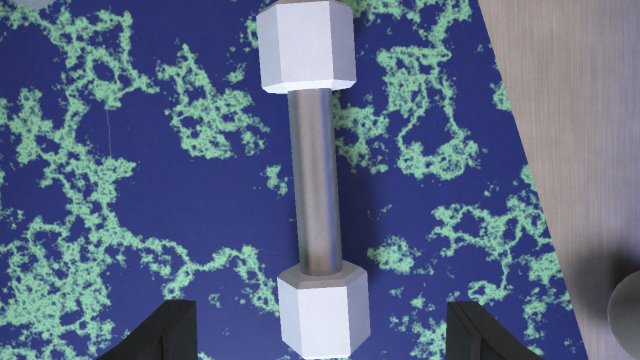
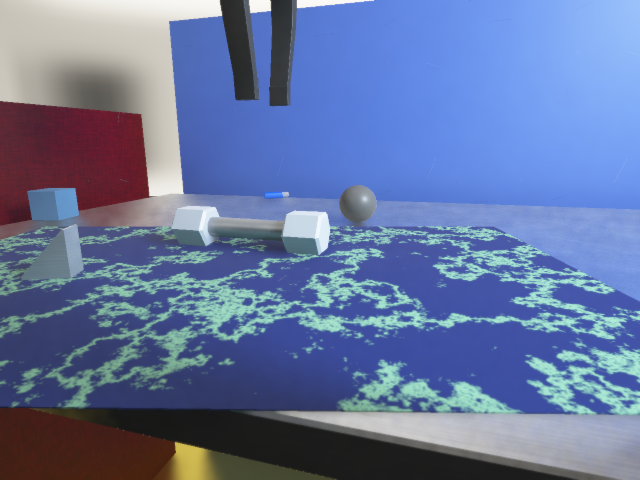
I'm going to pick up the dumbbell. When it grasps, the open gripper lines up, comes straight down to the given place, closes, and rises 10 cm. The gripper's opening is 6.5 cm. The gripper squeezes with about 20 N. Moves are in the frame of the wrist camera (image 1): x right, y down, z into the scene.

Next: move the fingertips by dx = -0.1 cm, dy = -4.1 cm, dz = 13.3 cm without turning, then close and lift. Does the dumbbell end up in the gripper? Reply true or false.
false

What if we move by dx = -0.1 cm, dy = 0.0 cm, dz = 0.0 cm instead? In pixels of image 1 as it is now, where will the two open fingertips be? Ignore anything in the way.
[192, 342] and [440, 343]

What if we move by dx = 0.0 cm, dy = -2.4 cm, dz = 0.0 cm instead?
[197, 250] and [445, 251]

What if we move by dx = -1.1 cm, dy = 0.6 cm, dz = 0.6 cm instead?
[161, 357] and [398, 358]
